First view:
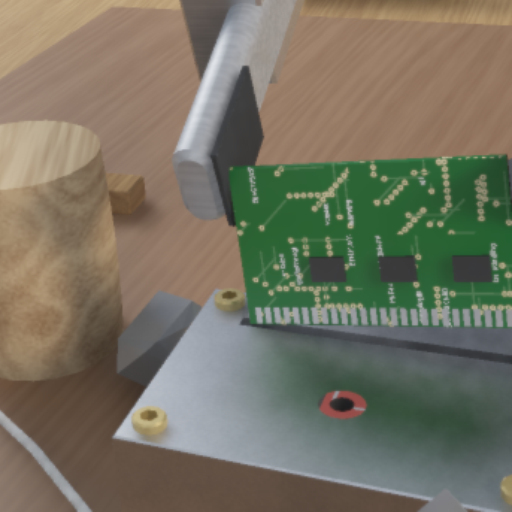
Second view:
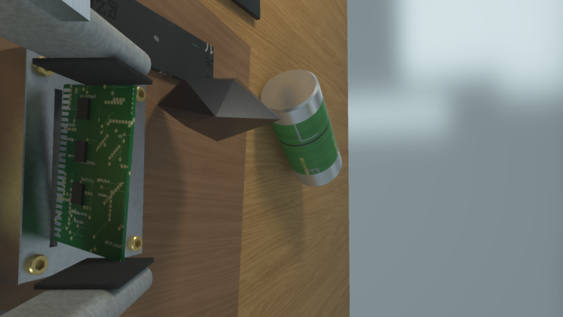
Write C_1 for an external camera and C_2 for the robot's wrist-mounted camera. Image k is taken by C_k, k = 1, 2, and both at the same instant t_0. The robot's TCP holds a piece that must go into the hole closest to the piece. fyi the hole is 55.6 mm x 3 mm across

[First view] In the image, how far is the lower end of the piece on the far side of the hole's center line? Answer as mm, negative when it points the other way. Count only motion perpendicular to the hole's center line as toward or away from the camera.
+0.5
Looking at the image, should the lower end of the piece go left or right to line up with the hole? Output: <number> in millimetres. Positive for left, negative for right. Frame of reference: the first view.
+1.8
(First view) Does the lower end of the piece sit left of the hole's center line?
No
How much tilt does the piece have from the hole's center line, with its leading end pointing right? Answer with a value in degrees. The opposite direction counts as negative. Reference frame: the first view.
+5
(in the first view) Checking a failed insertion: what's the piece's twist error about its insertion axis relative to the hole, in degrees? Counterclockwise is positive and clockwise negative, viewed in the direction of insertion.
3°
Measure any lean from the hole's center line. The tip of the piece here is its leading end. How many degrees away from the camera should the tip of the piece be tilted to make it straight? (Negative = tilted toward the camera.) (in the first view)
8°
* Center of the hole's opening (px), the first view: [371, 339]
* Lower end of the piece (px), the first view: [380, 325]
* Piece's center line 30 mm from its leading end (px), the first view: [363, 184]
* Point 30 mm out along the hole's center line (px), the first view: [368, 208]
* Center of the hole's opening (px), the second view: [56, 167]
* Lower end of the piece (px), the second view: [60, 162]
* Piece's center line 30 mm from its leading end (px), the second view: [118, 172]
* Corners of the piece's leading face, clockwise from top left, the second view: [63, 86], [67, 87], [57, 237], [53, 237]
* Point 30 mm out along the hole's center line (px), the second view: [122, 167]
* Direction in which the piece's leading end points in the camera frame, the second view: [-0.87, -0.10, 0.48]
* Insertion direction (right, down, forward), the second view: [-0.93, 0.01, 0.37]
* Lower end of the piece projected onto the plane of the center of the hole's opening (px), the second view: [53, 162]
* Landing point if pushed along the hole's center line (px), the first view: [380, 338]
